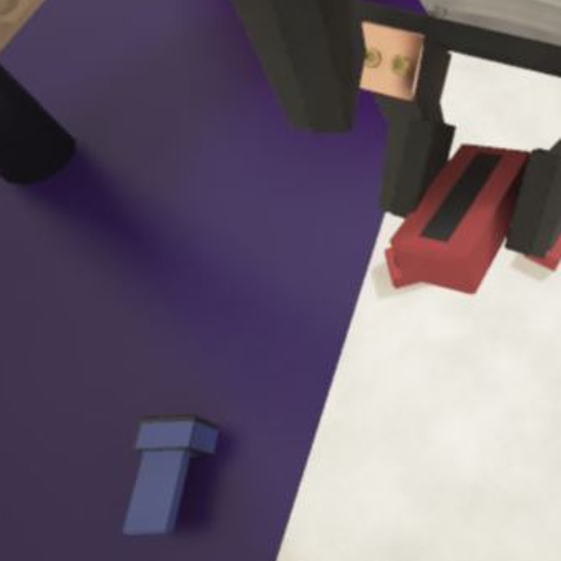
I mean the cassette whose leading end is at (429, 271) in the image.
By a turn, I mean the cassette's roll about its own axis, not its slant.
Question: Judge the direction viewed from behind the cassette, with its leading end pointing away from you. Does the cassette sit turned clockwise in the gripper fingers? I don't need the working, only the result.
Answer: Yes
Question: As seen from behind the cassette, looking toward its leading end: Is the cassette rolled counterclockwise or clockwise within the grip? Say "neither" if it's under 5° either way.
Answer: Clockwise
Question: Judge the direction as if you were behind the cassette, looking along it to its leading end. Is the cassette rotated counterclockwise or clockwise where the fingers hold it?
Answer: Clockwise
